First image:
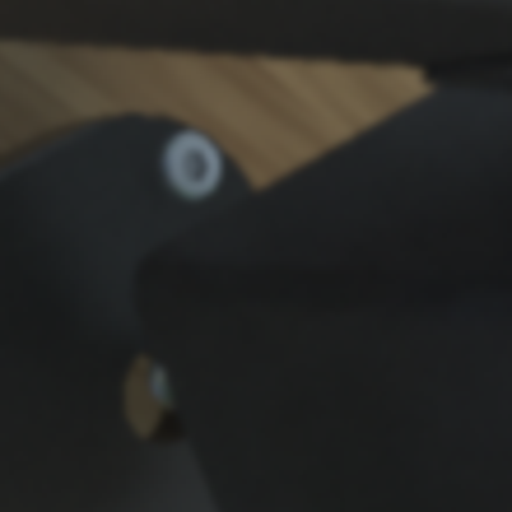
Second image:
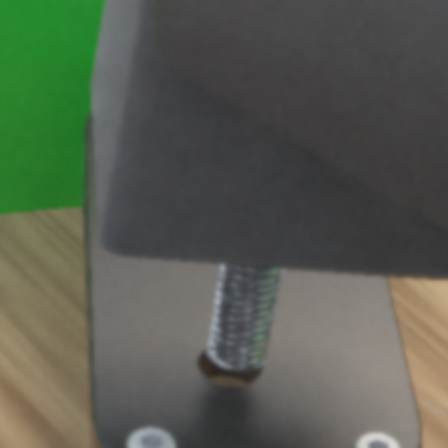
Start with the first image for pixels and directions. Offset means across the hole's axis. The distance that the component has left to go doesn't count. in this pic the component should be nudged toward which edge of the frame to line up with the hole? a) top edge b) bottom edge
b
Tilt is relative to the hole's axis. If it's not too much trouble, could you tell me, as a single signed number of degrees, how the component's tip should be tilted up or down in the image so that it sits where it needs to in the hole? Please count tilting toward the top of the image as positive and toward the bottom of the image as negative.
-5°
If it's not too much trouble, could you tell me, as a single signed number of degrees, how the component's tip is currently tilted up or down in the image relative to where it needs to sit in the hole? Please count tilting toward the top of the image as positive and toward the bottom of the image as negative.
+5°
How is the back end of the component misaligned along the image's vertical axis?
Tilted down
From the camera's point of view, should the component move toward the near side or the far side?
Toward the far side.
